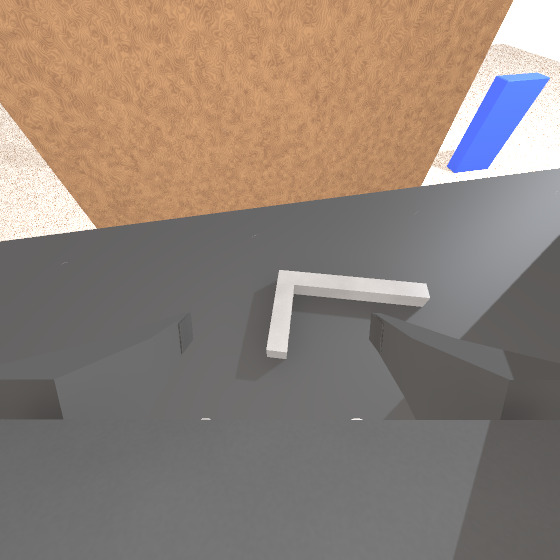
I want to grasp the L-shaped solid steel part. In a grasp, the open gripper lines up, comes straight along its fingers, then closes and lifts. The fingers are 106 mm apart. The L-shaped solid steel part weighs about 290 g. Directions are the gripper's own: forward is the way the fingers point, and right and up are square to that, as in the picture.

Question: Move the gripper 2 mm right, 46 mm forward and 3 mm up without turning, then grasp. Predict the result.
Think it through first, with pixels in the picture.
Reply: Open fingertips: (214, 298) and (352, 298)
Their height above the table: 22 mm
Way in: clear.
Between the pads: nothing. They close 2 mm to the side of it.
Answer: The fingers miss it, and close on air.

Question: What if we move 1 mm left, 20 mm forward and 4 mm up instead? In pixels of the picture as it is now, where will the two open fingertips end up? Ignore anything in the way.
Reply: (200, 307) and (358, 307)

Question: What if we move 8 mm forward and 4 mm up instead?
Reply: (196, 315) and (365, 315)

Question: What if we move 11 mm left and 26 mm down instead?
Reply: (177, 364) and (348, 364)

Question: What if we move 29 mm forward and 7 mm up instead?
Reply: (205, 299) and (356, 299)

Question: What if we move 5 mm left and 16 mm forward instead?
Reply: (193, 316) and (354, 316)

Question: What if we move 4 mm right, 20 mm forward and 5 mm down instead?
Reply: (208, 320) and (364, 320)

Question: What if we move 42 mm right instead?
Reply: (262, 326) and (440, 326)
